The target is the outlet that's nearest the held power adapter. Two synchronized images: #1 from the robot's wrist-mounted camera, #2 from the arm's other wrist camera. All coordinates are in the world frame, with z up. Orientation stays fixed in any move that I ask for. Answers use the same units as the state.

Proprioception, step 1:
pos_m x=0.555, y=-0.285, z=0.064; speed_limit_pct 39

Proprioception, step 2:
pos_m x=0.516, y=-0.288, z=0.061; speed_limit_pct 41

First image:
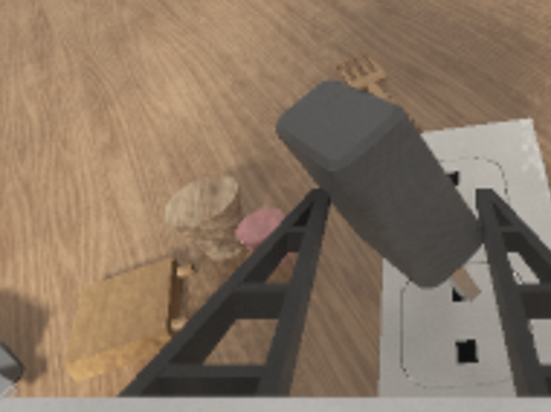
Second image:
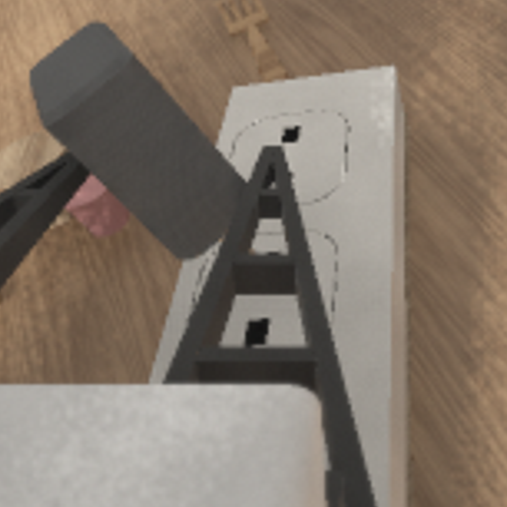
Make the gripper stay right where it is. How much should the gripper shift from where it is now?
x=0.000, y=0.000, z=0.000
